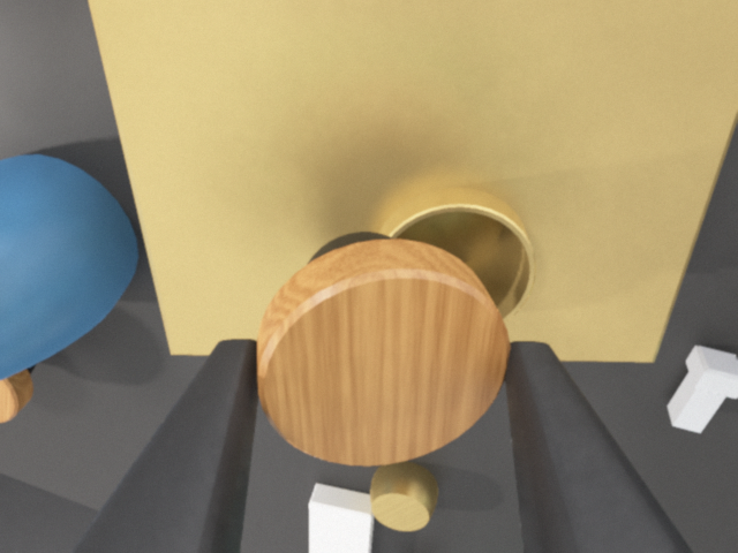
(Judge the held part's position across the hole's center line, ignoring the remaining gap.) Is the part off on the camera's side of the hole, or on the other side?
the camera's side
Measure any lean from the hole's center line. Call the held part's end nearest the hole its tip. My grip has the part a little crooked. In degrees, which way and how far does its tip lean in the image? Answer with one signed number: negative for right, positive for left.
11°
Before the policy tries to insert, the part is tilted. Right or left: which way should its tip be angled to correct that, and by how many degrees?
Right, 11 degrees
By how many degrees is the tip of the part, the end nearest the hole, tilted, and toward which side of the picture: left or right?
11° to the left
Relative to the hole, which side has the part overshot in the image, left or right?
Left
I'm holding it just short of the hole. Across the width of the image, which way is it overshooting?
To the left.
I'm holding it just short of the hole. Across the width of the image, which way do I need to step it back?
To the right.
